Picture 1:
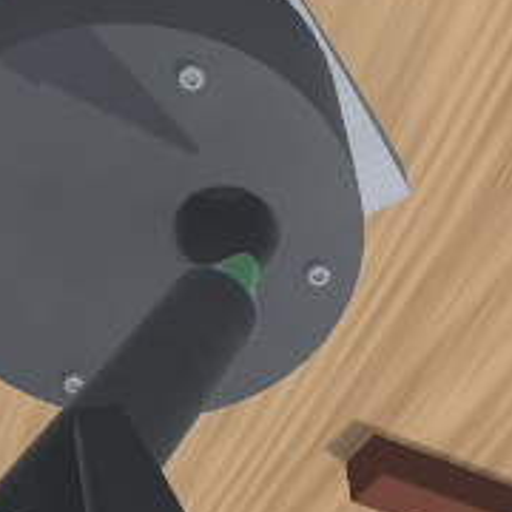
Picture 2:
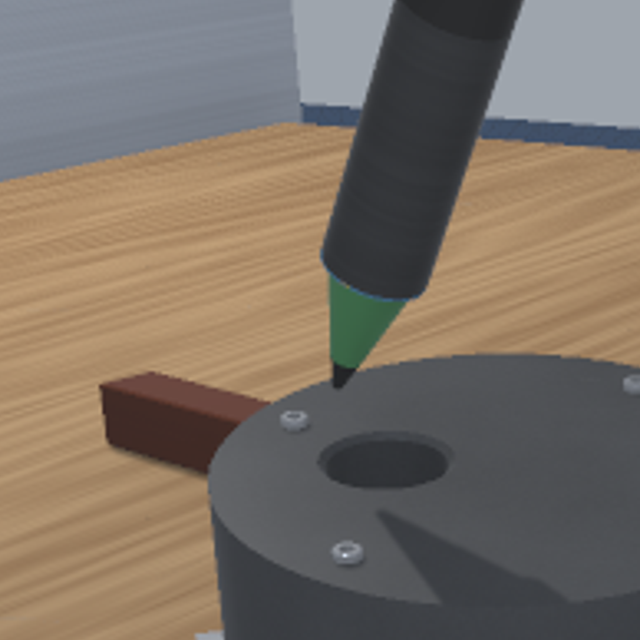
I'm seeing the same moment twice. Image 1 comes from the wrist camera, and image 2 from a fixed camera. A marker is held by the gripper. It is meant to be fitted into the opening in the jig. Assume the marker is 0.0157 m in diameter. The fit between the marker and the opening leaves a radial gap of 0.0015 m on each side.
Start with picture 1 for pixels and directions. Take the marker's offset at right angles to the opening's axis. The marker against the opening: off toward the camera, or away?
toward the camera

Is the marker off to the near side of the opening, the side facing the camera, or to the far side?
near

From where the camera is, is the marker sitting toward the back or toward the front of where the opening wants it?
front

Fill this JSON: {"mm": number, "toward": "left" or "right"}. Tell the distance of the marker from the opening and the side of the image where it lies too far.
{"mm": 6, "toward": "right"}

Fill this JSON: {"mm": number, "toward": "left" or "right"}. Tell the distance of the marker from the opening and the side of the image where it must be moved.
{"mm": 6, "toward": "left"}

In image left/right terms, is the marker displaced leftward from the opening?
No

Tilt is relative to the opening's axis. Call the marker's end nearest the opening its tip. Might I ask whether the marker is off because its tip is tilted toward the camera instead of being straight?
No

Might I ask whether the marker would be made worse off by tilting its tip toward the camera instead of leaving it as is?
No

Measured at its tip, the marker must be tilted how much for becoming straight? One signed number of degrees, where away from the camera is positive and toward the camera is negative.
-6.7°

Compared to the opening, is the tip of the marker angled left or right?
Right.

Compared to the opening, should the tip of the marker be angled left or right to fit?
Left.

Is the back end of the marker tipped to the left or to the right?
left
